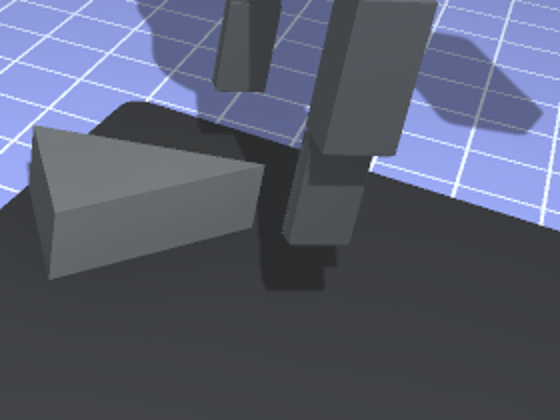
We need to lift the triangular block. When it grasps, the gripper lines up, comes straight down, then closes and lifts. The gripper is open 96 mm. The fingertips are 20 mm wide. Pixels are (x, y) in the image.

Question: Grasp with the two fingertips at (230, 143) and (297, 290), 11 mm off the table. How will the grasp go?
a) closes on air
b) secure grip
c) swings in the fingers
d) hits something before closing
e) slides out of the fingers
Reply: b
